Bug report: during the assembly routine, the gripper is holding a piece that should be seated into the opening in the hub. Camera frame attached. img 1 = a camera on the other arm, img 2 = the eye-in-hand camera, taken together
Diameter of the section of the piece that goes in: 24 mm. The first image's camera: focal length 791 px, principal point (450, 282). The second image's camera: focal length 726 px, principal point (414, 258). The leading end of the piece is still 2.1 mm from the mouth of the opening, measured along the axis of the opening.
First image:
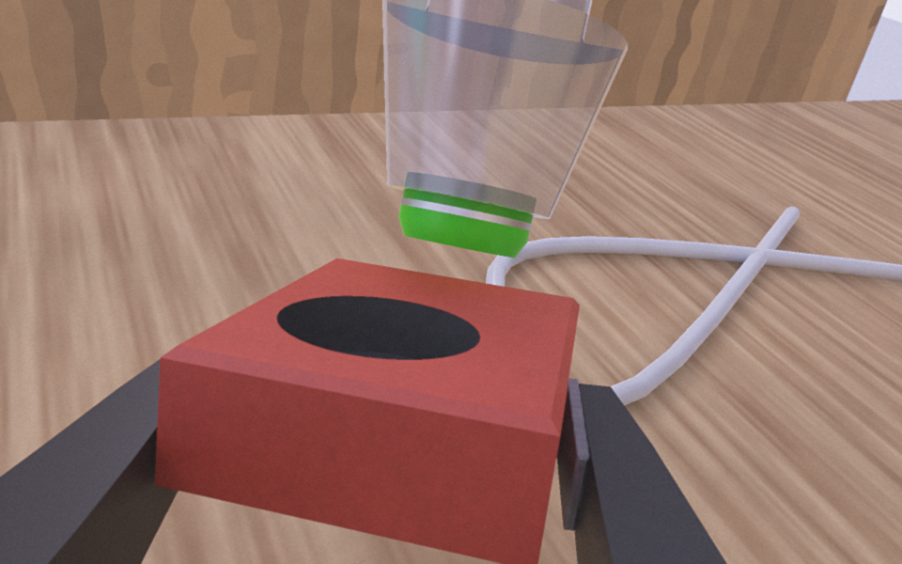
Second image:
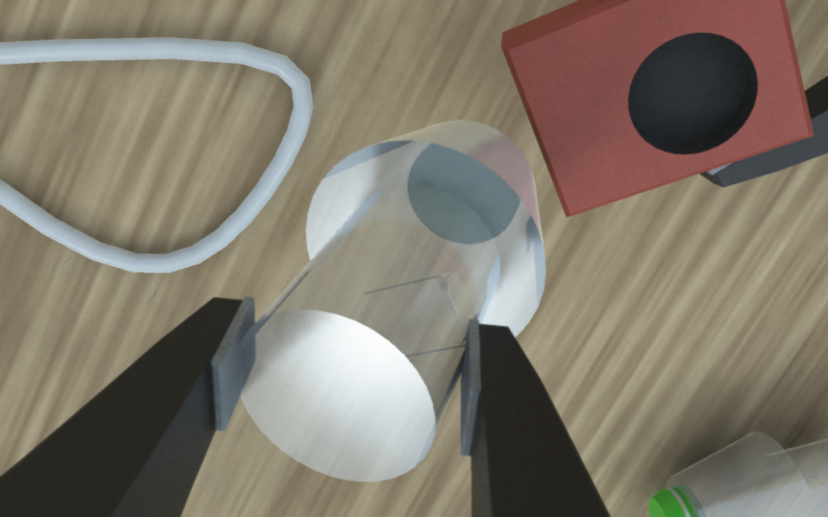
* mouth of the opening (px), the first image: (380, 324)
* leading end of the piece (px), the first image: (459, 246)
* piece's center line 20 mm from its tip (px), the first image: (481, 138)
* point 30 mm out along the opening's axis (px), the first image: (406, 79)
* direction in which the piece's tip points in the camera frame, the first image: [-0.20, 0.98, 0.06]
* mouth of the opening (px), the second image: (691, 95)
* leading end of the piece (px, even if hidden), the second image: (474, 173)
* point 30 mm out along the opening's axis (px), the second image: (728, 143)
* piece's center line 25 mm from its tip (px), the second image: (443, 222)
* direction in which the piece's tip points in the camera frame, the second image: [0.31, -0.48, 0.82]
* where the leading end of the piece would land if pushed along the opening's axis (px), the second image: (474, 169)
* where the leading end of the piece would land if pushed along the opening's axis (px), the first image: (458, 257)

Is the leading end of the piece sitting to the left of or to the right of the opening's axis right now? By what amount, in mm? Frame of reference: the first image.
10.3 mm right

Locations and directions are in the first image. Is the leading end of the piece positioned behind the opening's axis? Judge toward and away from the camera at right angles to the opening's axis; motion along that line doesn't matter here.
yes

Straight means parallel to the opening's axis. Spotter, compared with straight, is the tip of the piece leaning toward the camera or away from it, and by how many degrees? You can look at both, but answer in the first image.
Toward the camera, 10°

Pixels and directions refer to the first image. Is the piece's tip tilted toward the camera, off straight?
Yes.

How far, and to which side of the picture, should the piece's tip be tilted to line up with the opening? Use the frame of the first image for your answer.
4° to the right
